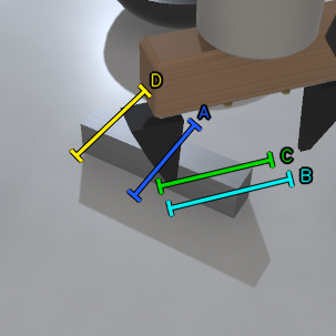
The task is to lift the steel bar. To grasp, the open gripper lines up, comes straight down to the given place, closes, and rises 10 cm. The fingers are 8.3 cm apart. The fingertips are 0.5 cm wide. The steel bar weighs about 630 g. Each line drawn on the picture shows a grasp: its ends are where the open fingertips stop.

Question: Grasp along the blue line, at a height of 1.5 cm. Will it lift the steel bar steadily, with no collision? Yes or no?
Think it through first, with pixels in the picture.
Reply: Open fingertips: [134, 195] and [194, 124]
Way in: clear.
The fingers overlap it by 1.4 cm from their tips.
Width at the pads: 2.2 cm
Once gripped, the pads press on it head-on.
Weight: about 630 g
Center of mass: [162, 159], 0.2 cm horizontally from the middle of where it's gripped
The pads can hold that.
Answer: Yes
